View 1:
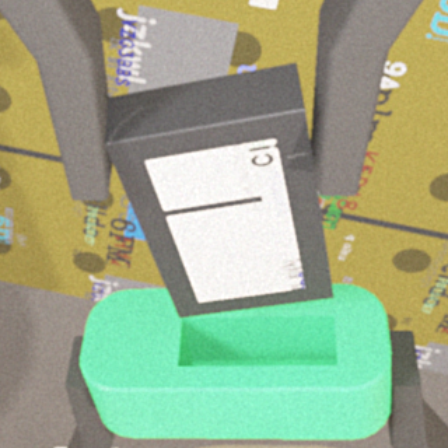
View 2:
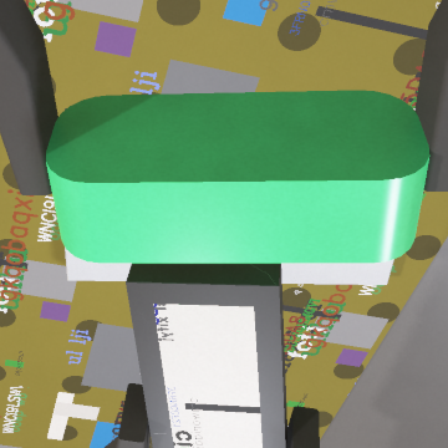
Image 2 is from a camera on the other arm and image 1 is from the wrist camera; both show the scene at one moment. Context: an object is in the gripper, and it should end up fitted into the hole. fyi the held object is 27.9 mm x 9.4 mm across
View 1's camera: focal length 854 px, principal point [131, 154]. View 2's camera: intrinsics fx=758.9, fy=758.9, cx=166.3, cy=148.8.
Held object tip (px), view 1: [253, 286]
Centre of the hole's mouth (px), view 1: [256, 340]
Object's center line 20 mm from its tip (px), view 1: [235, 223]
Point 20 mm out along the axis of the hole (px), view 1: [245, 274]
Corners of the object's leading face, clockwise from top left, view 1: [177, 275], [326, 254], [334, 298], [179, 319]
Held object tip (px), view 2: [203, 267]
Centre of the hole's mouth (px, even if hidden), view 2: [204, 221]
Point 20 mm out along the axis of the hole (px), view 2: [208, 300]
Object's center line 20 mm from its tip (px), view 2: [211, 347]
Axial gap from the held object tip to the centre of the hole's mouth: 13.6 mm
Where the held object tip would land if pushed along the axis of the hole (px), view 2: [201, 212]
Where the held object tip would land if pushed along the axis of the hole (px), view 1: [260, 330]
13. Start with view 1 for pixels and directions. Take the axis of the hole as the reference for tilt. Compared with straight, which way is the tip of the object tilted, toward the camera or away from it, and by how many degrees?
Away from the camera, 6.7°
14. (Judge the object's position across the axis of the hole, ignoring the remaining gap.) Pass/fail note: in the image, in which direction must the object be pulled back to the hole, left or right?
Left
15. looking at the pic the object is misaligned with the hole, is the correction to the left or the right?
to the left
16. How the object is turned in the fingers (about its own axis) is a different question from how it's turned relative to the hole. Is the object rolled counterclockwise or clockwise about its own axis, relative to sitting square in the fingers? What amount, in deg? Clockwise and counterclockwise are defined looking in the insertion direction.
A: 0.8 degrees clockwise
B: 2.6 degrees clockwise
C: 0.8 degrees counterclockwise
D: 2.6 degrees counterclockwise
D
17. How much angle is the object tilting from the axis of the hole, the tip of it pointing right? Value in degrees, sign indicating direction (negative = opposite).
3.7
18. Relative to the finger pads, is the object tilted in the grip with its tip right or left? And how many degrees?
9.7 degrees right
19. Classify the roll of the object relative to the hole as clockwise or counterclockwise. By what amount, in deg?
5.2 degrees counterclockwise
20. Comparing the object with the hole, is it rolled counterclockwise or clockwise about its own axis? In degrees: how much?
5.2 degrees counterclockwise
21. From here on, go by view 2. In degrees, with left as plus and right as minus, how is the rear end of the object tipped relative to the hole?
-2.4°
